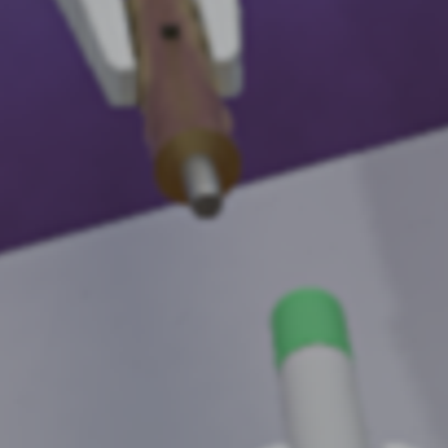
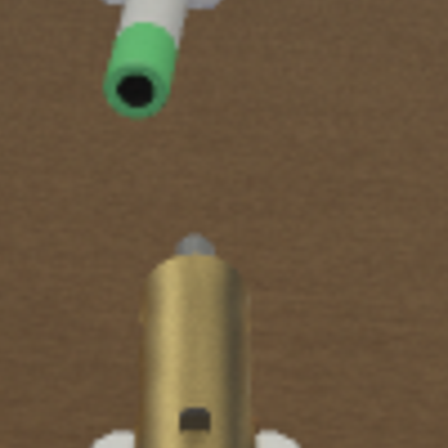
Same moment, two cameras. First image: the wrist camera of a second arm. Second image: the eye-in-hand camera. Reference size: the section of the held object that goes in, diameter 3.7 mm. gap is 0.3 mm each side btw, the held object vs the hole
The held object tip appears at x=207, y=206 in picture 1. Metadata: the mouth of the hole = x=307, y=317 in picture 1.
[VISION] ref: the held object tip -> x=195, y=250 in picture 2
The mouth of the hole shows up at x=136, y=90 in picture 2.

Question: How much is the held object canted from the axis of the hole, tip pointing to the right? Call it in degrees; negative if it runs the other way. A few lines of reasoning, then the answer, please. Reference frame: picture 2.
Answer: Tip at x=195, y=250
30 mm back along its center line: x=195, y=433
If it were straight, that would be at x=167, y=432
The difference has a component of 27.7 px to the right
At about 11.84 px/mm, that's 27.7 / 11.84 = 2.3 mm
Its back end leans asin(2.3 / 30) = 4° that way, so its tip points to the left
=> -4
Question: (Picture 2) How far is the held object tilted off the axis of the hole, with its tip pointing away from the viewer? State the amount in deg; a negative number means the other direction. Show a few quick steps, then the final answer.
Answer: Tip at x=195, y=250
30 mm back along its center line: x=195, y=433
If it were straight, that would be at x=167, y=432
The difference has a component of 3.9 px toward the viewer
At about 9.56 px/mm, that's 3.9 / 9.56 = 0.4 mm
Its back end leans asin(0.4 / 30) = 1° that way, so its tip points away from the viewer
=> 1
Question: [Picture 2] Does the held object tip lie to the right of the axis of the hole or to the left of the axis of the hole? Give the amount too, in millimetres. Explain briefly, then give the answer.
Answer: Tip at x=195, y=250, hole at x=136, y=90
Gap along the axis ≈ 28.8 mm
Pushed straight in, it lands at x=215, y=116
Its miss has a component of 83.0 px to the right
Scale that way ≈ 9.09 px/mm
Offset = 83.0 / 9.09 = 9.1 mm
=> 9.1 mm right
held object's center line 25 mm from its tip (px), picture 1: x=183, y=108
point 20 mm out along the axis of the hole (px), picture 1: x=291, y=216
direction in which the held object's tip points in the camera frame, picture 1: [0.13, 0.48, -0.87]
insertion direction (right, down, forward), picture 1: [0.05, 0.49, -0.87]
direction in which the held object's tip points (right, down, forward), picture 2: [0.05, -0.50, 0.86]
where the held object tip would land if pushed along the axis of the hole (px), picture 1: x=218, y=349
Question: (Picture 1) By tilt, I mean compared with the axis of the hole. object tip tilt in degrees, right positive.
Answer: 5
